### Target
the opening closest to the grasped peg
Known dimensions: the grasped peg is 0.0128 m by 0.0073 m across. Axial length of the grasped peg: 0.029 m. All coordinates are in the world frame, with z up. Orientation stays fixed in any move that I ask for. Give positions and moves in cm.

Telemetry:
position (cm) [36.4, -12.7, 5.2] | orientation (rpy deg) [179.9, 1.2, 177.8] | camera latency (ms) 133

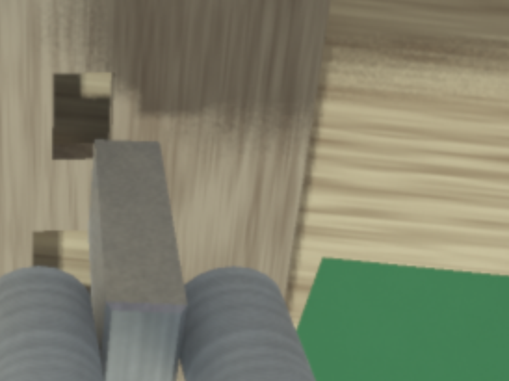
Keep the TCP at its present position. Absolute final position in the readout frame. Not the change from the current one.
[36.4, -12.7, 5.2]
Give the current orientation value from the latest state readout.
[179.9, 1.2, 177.8]
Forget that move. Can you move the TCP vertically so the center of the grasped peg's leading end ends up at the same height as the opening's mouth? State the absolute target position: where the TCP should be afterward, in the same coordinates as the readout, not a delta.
[36.4, -12.7, 3.2]
